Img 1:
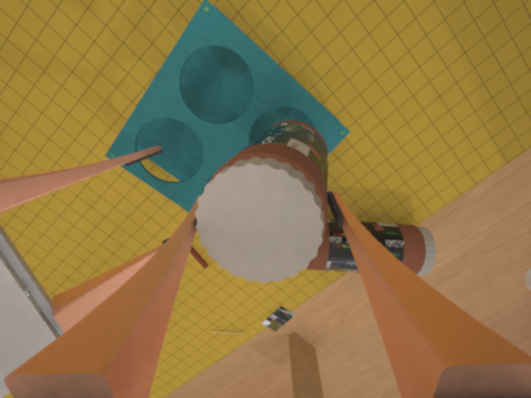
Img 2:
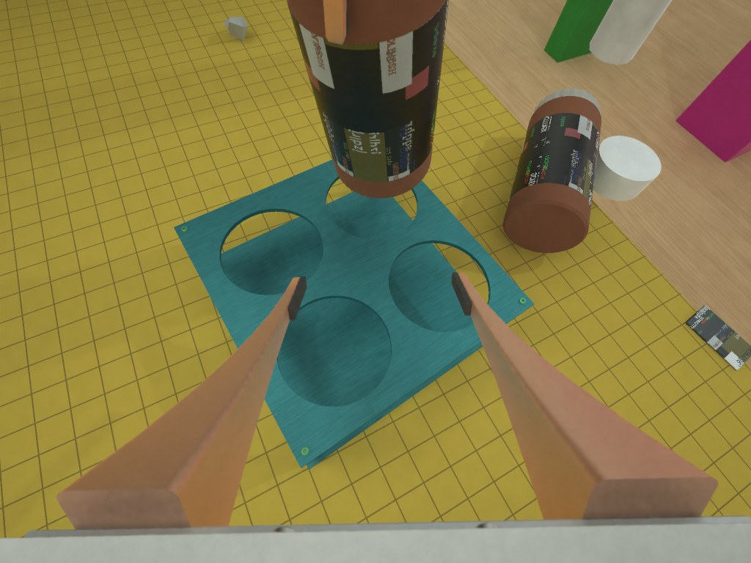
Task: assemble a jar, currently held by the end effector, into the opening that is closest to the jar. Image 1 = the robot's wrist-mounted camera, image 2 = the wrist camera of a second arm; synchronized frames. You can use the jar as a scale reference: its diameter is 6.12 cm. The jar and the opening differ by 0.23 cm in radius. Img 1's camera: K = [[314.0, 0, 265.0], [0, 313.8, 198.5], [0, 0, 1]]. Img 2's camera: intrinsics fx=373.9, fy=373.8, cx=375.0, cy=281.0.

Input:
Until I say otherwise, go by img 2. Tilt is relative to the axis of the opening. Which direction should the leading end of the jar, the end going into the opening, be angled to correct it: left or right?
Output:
left
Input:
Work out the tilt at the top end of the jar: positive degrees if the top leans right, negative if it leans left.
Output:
-7°
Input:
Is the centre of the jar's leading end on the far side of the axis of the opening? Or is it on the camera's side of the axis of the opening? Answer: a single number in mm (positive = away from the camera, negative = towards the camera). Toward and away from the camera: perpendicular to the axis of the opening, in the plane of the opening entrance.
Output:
5.0
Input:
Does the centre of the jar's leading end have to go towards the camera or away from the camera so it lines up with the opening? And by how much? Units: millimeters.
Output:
5.0 mm towards
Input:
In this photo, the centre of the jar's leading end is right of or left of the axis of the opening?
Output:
right
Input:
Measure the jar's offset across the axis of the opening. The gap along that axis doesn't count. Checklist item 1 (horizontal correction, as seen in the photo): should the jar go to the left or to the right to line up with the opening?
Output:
Left
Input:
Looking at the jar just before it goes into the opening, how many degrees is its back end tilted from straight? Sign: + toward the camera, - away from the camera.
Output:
+10°
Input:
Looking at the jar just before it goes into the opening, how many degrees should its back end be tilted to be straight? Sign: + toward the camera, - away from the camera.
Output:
-10°
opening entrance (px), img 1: (282, 141)
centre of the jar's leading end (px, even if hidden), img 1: (291, 156)
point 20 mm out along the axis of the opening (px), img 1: (284, 147)
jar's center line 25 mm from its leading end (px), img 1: (288, 163)
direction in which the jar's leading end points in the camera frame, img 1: [0.19, -0.35, 0.92]
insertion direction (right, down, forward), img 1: [0.00, -0.44, 0.90]
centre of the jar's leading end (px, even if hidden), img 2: (382, 157)
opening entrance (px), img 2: (372, 200)
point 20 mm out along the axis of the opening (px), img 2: (374, 181)
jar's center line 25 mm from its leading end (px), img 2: (380, 130)
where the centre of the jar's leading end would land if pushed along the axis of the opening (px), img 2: (378, 195)
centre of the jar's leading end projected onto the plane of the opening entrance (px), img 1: (288, 144)
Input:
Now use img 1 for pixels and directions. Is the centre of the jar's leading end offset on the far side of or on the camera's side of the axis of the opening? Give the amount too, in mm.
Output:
4.1 mm to the far side
